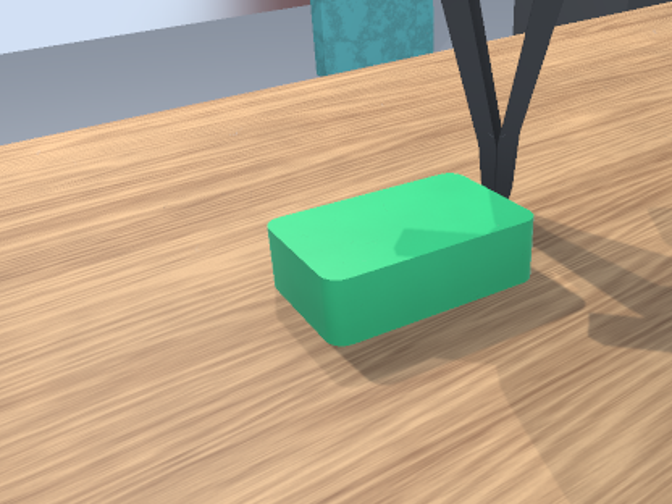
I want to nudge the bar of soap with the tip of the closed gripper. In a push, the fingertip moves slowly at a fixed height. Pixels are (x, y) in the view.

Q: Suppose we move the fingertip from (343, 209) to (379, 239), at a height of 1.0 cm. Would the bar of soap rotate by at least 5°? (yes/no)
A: no
